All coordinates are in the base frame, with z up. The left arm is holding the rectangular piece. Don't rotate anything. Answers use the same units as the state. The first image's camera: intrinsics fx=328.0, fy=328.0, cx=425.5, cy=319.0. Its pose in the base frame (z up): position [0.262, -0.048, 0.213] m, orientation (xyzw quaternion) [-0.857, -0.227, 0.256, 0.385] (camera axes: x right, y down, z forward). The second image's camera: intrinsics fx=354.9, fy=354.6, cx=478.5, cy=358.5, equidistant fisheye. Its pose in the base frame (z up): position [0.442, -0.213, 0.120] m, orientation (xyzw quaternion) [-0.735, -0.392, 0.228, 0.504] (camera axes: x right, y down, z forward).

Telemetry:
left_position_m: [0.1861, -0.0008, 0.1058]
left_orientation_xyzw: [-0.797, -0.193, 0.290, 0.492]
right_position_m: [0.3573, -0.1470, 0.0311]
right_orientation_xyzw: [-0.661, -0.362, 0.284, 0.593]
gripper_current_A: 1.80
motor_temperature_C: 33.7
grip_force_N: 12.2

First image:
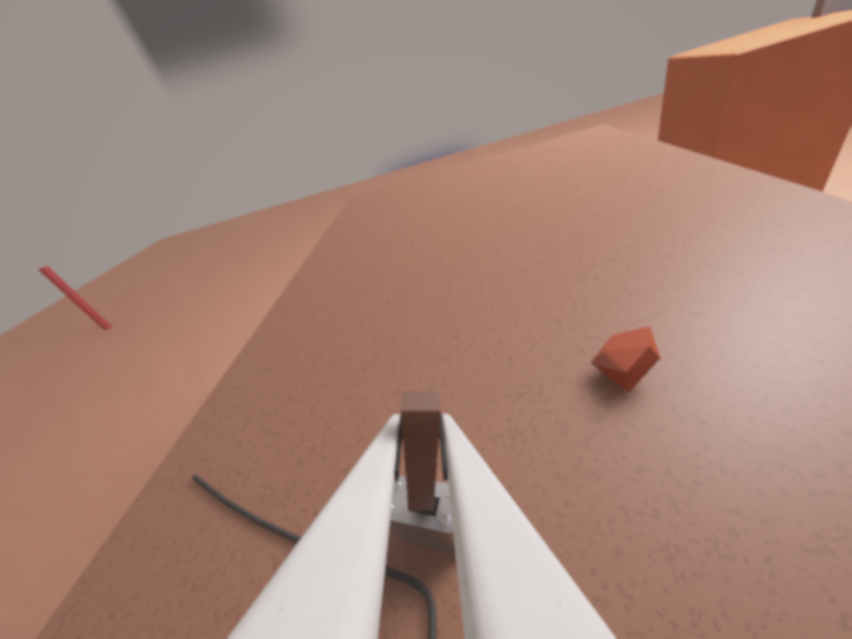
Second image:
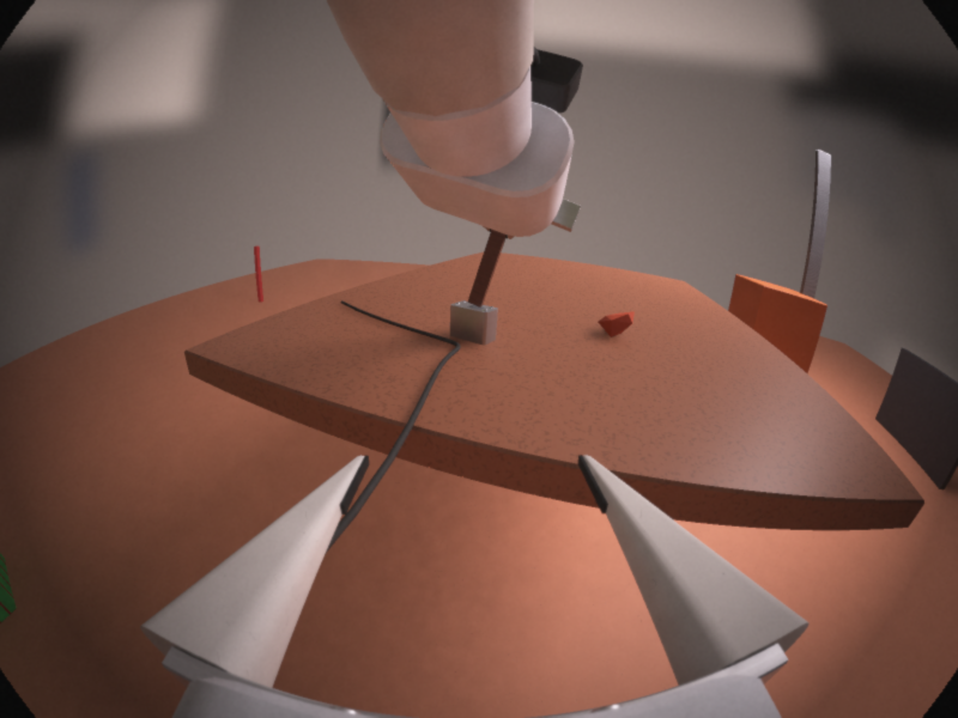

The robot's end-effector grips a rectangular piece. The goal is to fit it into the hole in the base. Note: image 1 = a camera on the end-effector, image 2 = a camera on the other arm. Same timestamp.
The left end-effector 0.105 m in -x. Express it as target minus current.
[-0.1050, 0.0000, 0.0000]
